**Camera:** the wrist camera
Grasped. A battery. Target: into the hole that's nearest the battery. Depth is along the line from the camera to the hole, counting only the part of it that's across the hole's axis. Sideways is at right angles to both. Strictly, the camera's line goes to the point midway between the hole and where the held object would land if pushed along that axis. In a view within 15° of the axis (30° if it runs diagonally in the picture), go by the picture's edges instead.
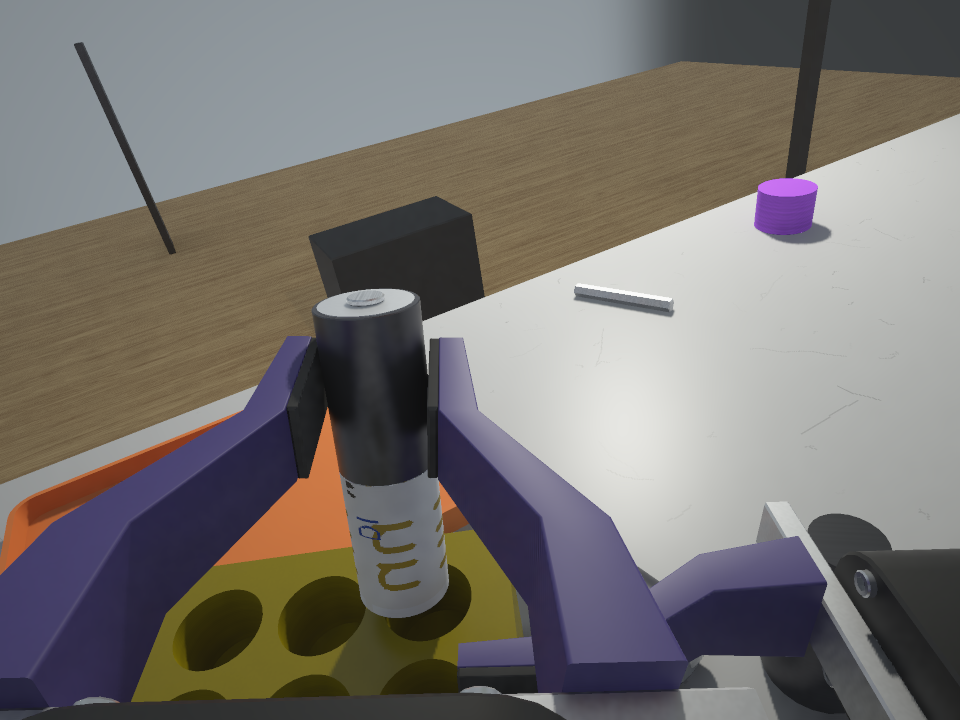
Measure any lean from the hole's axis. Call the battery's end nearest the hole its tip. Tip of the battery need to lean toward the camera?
No
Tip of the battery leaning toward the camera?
Yes
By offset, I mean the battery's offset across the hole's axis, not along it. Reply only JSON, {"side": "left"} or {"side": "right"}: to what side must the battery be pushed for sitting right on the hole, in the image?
{"side": "right"}
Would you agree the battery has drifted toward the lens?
No
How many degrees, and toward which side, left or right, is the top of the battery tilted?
8 degrees, right
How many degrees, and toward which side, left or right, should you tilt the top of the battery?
8 degrees, left
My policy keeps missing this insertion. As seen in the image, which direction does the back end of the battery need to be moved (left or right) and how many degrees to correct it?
Left, 8 degrees
